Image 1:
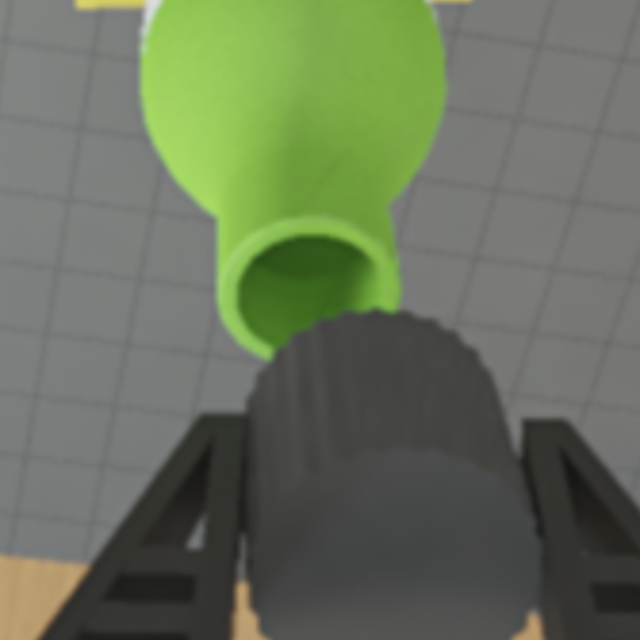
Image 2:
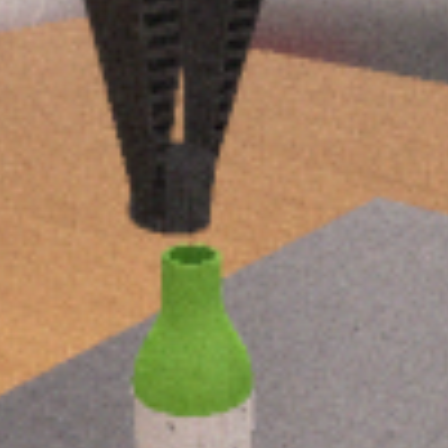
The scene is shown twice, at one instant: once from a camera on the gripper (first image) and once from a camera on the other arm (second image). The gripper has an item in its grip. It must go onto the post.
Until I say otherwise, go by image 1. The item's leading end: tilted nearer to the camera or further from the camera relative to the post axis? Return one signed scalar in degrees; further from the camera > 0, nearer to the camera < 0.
+7
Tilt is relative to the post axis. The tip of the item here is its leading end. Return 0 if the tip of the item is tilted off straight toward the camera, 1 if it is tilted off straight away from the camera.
1
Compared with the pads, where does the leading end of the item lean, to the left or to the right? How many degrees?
Left, 4 degrees
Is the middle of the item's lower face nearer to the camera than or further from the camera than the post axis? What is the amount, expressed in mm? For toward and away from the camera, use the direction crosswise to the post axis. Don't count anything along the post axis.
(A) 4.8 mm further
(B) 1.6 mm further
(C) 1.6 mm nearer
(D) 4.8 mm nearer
A
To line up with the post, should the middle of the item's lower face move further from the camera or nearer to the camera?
Nearer
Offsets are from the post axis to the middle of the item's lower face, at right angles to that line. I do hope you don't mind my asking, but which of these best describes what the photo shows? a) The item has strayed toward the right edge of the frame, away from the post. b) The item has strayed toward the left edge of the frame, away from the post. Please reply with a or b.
a
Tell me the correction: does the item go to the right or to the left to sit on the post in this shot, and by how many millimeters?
To the left, 4.4 millimeters
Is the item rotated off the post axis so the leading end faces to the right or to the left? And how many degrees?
Left, 1 degree
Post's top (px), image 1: [310, 295]
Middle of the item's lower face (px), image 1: [372, 422]
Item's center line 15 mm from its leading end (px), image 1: [390, 544]
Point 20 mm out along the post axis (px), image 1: [322, 458]
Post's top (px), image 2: [191, 254]
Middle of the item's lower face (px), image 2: [168, 218]
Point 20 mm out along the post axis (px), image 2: [190, 186]
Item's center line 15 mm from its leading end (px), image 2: [174, 166]
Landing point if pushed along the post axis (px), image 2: [169, 257]
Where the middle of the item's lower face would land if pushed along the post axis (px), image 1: [361, 332]
